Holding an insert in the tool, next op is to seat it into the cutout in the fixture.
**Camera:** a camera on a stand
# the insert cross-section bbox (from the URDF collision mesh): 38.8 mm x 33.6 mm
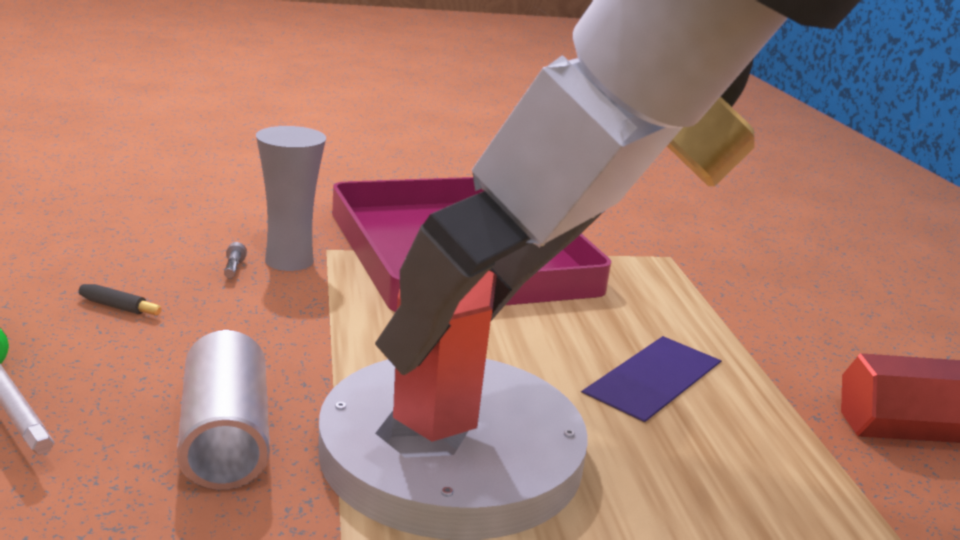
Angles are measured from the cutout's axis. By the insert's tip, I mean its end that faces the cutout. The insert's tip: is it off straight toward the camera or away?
Away, by 15°.
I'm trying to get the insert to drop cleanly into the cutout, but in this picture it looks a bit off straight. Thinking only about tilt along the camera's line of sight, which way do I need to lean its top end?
Away from the camera
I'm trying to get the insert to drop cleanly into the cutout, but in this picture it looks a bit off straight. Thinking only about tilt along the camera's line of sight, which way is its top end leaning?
Toward the camera
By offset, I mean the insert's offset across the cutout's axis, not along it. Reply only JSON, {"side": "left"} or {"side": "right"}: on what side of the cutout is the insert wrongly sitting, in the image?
{"side": "right"}
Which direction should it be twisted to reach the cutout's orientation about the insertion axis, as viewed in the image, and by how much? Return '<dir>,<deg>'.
clockwise,14
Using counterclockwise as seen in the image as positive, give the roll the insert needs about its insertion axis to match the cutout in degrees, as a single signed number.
-14
